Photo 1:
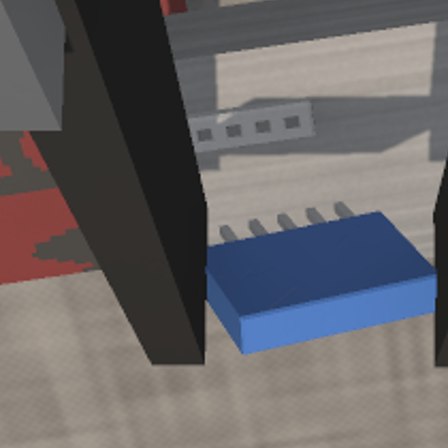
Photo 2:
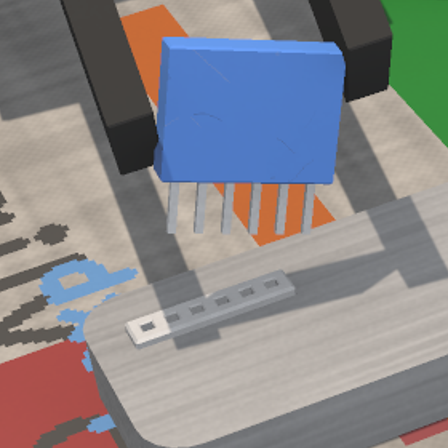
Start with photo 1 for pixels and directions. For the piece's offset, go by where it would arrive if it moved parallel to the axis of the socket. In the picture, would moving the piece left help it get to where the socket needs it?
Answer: Yes
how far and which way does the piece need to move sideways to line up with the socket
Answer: 5 mm left
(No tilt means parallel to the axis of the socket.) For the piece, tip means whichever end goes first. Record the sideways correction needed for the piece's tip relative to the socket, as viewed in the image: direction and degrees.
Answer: Right, 17°
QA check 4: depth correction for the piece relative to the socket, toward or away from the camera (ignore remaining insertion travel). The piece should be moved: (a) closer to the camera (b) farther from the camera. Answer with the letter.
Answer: a
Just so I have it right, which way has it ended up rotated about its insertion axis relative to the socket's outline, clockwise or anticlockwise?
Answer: Clockwise
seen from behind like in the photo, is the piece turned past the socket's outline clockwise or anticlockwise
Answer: clockwise
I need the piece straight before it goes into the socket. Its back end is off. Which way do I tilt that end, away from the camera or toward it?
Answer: Away from the camera.
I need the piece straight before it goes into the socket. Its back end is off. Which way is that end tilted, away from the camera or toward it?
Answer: Toward the camera.
